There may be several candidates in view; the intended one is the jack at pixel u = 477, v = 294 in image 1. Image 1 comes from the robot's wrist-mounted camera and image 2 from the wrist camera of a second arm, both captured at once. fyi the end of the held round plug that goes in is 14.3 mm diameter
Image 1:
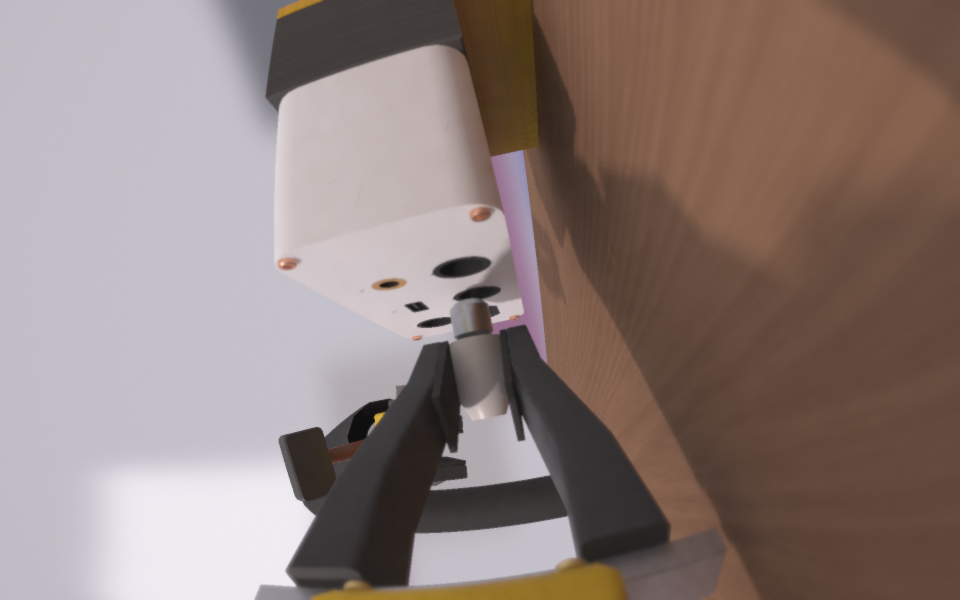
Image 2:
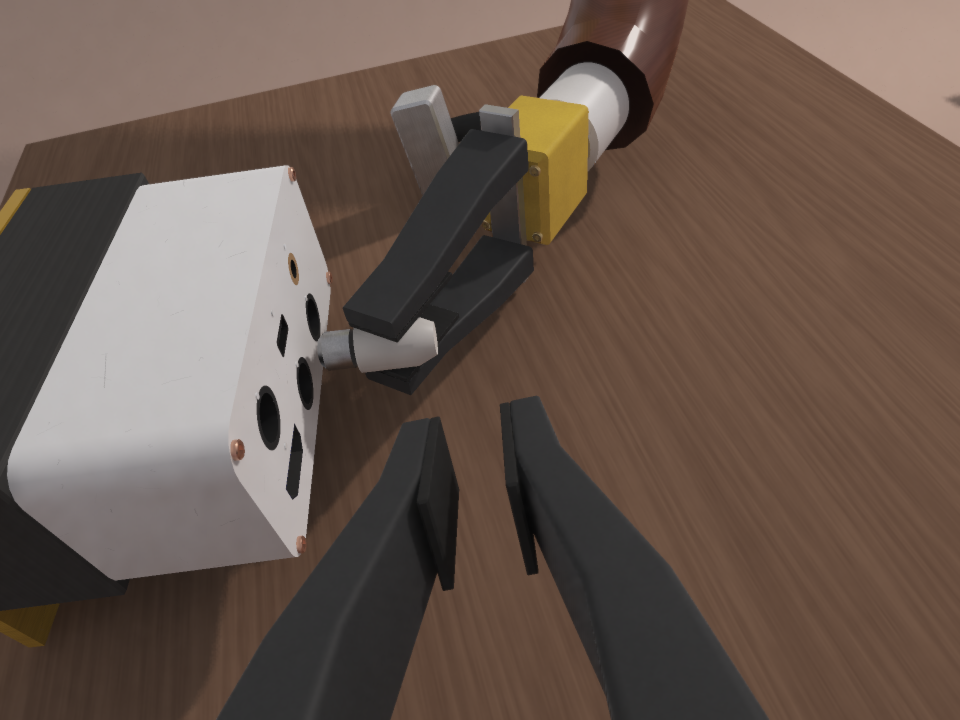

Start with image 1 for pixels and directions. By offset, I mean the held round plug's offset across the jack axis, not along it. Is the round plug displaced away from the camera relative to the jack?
No
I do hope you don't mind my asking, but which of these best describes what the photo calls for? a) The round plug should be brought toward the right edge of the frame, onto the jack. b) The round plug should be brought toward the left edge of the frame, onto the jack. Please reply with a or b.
a
